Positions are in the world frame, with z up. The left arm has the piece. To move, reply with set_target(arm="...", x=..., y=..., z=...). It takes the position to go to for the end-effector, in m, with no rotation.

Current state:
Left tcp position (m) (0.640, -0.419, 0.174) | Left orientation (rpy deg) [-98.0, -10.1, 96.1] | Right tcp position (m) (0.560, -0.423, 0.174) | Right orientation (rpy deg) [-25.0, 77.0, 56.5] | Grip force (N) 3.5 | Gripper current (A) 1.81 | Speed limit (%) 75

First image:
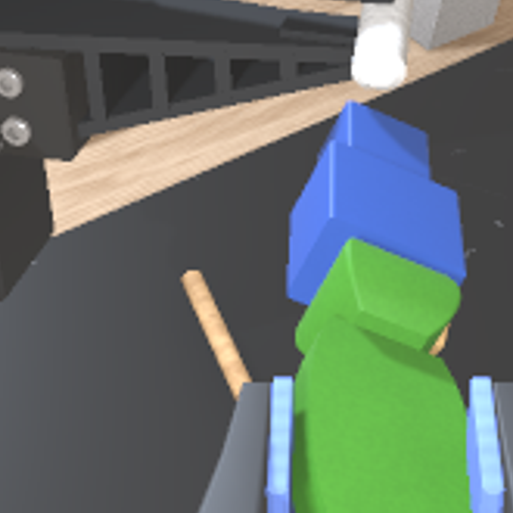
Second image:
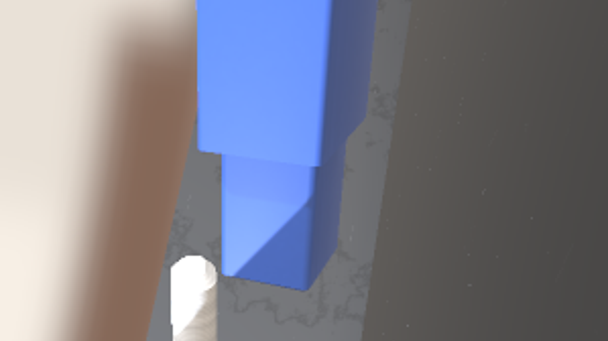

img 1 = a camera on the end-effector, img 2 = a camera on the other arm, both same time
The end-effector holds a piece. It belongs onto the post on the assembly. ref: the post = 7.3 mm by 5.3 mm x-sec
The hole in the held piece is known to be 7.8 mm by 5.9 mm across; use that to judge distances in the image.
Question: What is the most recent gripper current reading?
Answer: 1.81 A
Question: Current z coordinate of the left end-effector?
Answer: 0.174 m
